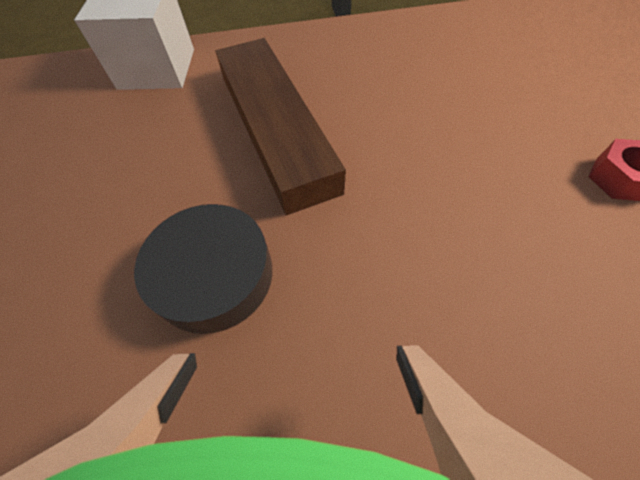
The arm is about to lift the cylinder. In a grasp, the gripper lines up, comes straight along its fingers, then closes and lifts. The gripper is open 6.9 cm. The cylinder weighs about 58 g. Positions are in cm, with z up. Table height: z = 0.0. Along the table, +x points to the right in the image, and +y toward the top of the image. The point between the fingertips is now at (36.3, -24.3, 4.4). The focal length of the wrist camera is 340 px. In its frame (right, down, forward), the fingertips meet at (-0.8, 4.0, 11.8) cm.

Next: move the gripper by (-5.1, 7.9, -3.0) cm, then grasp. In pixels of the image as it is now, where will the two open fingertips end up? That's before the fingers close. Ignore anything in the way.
(149, 218) and (276, 214)

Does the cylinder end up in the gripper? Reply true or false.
false
